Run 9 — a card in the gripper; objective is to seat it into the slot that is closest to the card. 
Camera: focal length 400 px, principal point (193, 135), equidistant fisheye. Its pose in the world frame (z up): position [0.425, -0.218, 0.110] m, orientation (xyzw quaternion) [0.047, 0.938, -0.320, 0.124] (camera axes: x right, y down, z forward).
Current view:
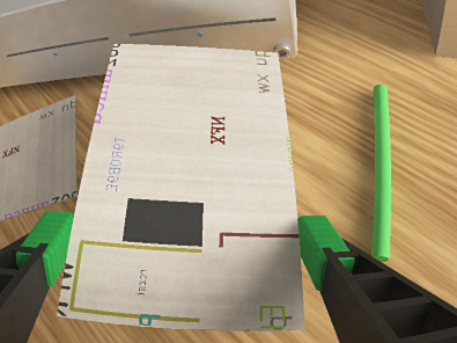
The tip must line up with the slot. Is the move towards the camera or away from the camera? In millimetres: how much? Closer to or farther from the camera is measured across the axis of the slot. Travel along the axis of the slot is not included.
0.7 mm away

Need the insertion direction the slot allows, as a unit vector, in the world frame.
[-0.17, -0.98, 0.00]

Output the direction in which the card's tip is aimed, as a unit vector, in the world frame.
[-0.06, -1.00, 0.02]

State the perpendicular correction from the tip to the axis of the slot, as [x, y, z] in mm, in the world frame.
[1.3, -0.2, -0.2]

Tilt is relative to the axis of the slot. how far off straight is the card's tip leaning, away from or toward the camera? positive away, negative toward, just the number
+2°

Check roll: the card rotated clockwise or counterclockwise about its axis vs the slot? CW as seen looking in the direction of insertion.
Clockwise

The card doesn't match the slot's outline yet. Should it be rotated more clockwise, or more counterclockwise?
It should be rotated more counterclockwise.

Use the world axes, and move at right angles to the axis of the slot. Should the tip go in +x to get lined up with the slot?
Yes
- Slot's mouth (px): (197, 26)
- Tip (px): (196, 47)
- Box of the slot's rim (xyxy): [129, 18, 273, 36]
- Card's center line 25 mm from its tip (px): (192, 106)
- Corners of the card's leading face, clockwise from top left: (118, 43), (273, 52), (273, 54), (118, 45)
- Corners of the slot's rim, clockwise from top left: (129, 33), (272, 18), (273, 21), (130, 36)
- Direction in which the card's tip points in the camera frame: [0.04, -0.81, 0.59]
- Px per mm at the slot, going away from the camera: 2.2
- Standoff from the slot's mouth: 11.5 mm
